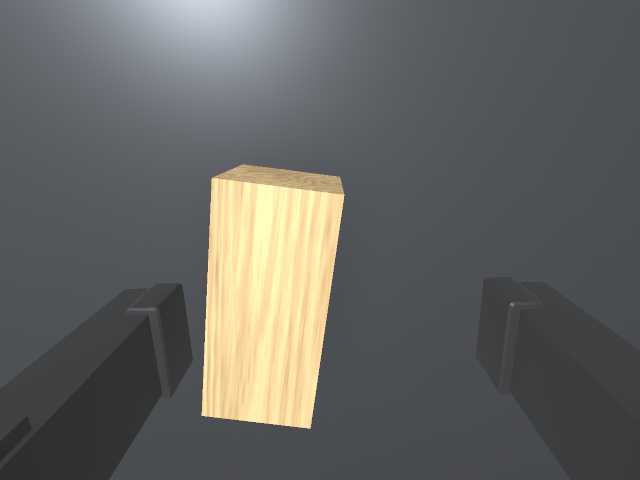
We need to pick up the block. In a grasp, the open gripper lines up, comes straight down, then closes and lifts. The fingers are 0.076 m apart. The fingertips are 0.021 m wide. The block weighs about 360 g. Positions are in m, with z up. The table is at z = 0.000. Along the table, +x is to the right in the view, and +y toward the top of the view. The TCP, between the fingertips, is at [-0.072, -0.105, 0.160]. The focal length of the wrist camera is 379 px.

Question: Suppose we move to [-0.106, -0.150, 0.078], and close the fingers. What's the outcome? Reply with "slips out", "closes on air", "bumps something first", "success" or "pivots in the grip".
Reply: closes on air

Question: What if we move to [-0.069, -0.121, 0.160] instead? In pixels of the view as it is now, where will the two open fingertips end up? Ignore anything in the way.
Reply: [206, 376] and [483, 373]
